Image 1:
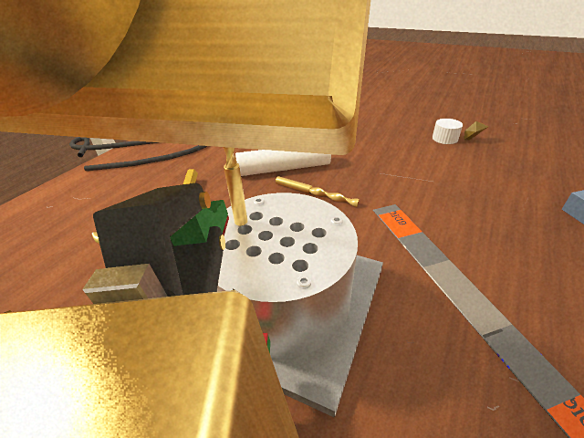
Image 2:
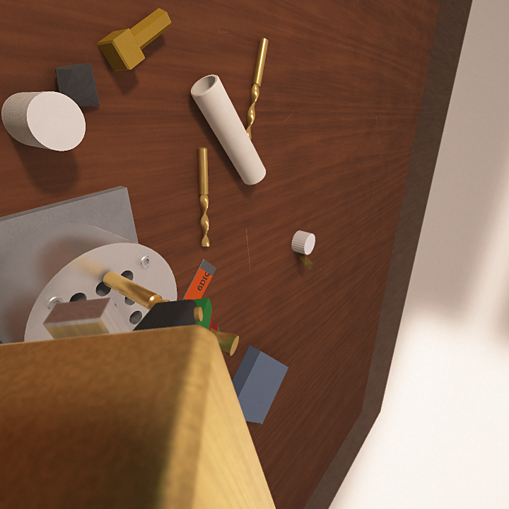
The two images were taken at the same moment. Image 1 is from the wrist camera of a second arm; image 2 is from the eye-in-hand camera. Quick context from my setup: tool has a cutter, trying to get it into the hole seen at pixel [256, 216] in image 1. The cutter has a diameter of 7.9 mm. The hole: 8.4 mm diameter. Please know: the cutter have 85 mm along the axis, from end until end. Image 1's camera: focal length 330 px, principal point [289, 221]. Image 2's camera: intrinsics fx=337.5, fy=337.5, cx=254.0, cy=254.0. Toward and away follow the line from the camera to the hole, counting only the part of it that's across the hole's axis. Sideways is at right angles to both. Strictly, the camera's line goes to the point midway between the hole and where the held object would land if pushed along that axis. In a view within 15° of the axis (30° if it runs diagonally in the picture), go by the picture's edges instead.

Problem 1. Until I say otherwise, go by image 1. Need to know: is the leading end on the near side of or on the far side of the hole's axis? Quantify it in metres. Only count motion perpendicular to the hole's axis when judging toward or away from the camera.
Near side, 0.005 m

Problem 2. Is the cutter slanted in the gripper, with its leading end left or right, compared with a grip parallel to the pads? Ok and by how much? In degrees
0 deg

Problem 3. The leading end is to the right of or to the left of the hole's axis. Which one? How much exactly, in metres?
Left, 0.009 m
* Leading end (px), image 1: [241, 222]
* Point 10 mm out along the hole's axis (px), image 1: [254, 202]
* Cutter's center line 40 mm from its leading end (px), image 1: [230, 161]
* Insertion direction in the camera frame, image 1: [0.04, 0.77, 0.64]
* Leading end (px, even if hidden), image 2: [109, 278]
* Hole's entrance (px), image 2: [126, 277]
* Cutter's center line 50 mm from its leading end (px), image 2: [172, 312]
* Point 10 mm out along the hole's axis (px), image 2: [137, 283]
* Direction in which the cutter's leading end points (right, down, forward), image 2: [-0.79, -0.26, 0.56]
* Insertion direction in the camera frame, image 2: [-0.79, -0.26, 0.56]
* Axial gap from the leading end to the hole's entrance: 0.001 m
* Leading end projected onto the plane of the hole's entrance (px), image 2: [108, 277]
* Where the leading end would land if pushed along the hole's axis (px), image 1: [241, 223]
